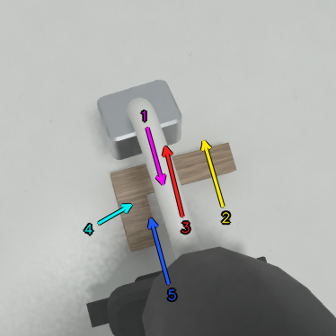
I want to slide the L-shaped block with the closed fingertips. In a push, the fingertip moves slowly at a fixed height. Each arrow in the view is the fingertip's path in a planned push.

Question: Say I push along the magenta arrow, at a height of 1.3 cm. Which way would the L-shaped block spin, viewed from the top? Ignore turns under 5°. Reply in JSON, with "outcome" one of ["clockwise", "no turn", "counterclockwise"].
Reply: {"outcome": "no turn"}
